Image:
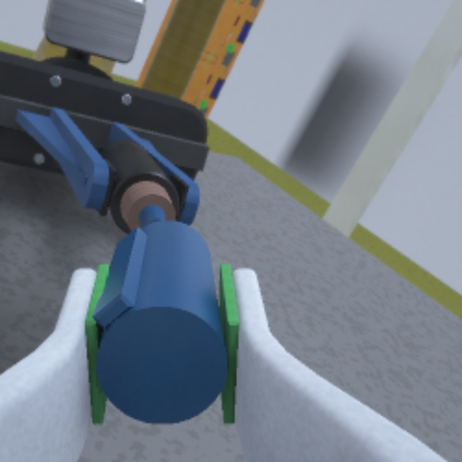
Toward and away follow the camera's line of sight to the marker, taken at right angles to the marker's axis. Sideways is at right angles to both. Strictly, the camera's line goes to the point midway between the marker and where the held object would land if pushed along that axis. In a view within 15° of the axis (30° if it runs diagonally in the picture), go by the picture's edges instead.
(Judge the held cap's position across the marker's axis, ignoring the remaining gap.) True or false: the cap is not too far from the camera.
True

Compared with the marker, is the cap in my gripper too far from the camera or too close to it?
It's too close to the camera.

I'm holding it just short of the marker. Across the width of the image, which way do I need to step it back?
To the right.

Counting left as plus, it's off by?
1.3 mm

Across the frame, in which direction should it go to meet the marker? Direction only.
right

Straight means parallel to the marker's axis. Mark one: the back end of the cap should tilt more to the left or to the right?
right

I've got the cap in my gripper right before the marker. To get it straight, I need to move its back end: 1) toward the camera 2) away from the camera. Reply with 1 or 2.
2
